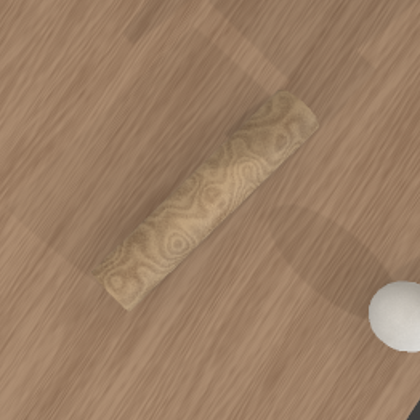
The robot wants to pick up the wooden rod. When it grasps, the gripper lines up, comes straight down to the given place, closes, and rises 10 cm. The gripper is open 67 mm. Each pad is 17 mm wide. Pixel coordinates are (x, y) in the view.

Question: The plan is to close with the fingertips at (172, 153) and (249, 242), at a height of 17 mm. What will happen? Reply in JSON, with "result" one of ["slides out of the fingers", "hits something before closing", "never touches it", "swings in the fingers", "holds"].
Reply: {"result": "holds"}
